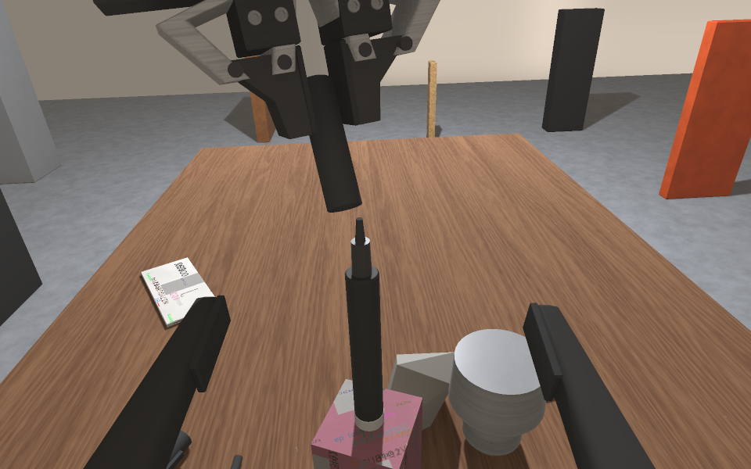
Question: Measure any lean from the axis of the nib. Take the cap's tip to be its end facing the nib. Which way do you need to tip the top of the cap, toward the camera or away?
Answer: toward
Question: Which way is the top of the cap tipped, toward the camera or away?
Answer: away
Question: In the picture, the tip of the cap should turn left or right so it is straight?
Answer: left
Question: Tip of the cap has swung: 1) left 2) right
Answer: 2
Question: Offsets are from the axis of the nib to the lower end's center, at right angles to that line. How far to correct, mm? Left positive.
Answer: -4.9 mm
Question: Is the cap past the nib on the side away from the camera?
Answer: No
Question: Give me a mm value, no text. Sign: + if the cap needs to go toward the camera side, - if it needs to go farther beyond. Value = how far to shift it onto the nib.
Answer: -1.6
